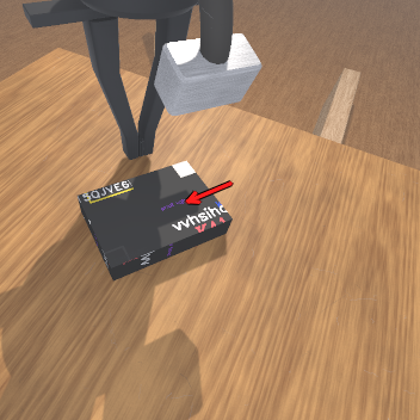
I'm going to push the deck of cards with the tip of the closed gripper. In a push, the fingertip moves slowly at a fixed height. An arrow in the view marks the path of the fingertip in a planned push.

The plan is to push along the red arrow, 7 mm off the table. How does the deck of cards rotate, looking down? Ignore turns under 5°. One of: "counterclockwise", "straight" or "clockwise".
straight
